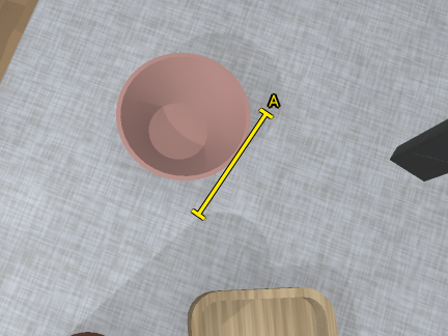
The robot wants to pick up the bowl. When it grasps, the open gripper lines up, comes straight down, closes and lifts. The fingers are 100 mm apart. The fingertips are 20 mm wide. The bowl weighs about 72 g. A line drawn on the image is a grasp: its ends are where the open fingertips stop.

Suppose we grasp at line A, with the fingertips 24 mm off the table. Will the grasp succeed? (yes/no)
no
